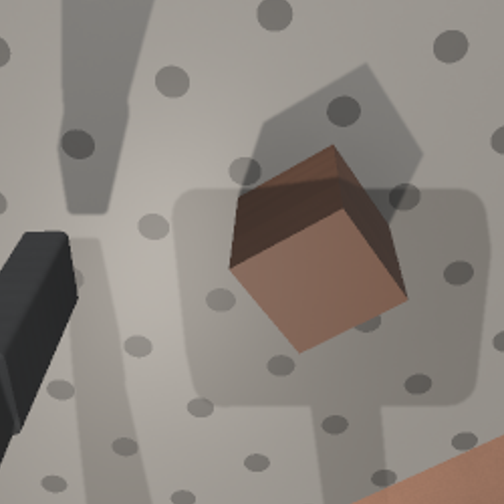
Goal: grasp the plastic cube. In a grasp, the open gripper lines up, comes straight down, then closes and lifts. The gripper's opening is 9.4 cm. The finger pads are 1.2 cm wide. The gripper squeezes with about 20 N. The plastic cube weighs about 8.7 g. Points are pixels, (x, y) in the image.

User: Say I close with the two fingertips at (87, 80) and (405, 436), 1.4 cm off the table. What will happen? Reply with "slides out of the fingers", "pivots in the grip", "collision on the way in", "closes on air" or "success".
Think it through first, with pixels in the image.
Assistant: Way in: clear.
The fingers overlap it by 0.7 cm from their tips.
Width at the pads: 2.1 cm
Once gripped, the pads press on it head-on.
Weight: about 8.7 g
Center of mass: (316, 245), 0.9 cm horizontally from the middle of where it's gripped
The pads can hold that.
Answer: success
